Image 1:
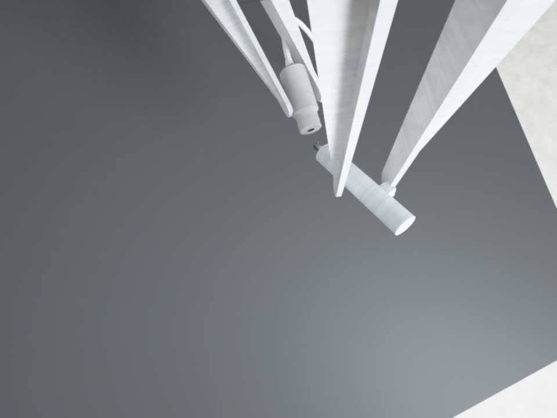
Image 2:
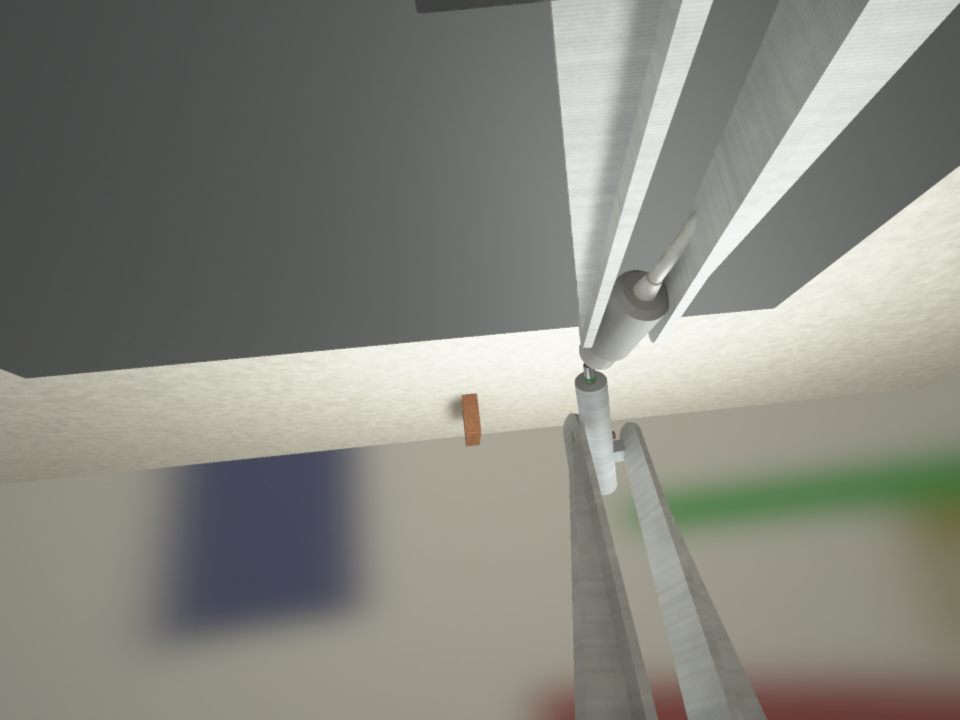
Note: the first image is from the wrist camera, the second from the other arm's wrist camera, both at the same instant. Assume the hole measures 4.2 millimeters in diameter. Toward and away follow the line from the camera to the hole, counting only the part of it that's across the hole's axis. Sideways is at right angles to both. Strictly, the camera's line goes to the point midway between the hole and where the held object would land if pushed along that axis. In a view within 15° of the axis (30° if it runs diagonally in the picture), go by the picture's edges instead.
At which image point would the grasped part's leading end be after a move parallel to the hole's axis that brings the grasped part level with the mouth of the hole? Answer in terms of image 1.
(311, 130)
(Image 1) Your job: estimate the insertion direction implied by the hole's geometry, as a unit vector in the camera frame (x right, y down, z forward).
[-0.29, -0.95, 0.10]
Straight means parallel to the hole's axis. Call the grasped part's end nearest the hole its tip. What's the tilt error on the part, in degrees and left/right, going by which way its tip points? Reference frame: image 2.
32° left
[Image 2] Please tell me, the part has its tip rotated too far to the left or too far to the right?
Too far to the left.
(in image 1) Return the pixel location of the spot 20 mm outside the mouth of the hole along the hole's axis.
(321, 162)
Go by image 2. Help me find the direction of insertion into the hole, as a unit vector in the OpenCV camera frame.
[0.12, -0.41, -0.91]
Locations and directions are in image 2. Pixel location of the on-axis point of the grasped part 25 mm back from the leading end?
(594, 414)
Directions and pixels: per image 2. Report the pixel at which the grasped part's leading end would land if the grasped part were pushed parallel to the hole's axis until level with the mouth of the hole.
(597, 353)
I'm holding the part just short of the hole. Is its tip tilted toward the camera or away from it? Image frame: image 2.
Away from the camera.
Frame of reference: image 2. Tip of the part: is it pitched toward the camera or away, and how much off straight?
Away, 11°
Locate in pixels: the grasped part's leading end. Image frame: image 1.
(315, 145)
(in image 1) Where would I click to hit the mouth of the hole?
(310, 130)
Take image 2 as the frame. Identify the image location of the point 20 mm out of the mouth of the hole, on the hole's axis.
(579, 375)
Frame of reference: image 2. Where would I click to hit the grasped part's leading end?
(588, 364)
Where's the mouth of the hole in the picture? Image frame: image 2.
(597, 352)
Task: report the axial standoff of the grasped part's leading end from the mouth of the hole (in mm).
9.3
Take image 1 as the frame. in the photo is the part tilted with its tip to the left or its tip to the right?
left
